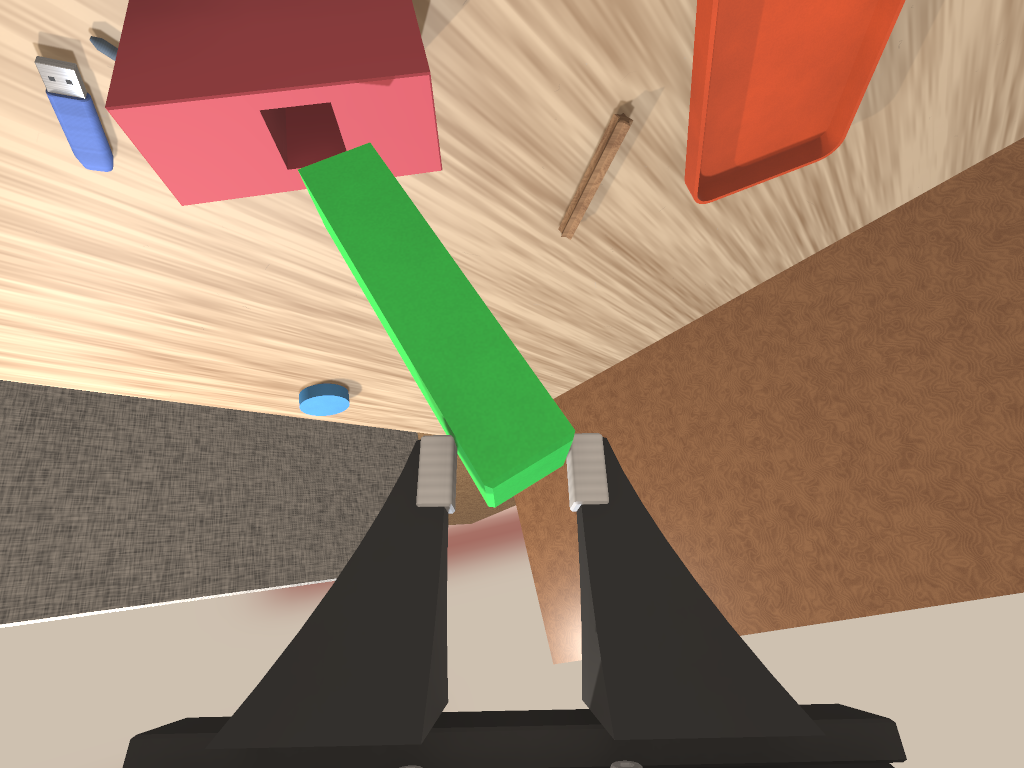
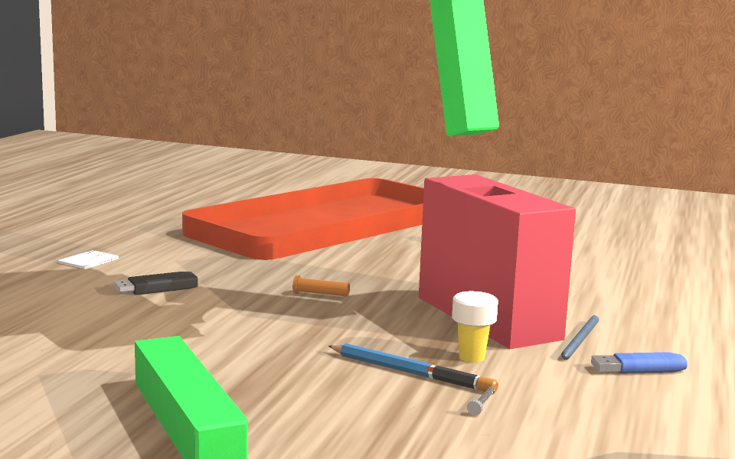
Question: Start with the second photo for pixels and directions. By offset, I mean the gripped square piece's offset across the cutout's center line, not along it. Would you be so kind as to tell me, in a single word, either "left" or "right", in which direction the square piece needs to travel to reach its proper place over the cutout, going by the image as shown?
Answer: right

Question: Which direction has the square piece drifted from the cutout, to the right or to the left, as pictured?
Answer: It has drifted to the left.

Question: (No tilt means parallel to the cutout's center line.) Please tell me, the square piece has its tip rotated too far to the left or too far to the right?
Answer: Too far to the right.

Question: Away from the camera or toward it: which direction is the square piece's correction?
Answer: Toward the camera.

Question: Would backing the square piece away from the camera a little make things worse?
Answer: Yes

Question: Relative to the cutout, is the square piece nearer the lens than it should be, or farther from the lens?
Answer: Farther

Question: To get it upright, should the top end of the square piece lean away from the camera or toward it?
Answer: toward

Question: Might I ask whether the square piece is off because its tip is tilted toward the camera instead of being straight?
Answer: Yes
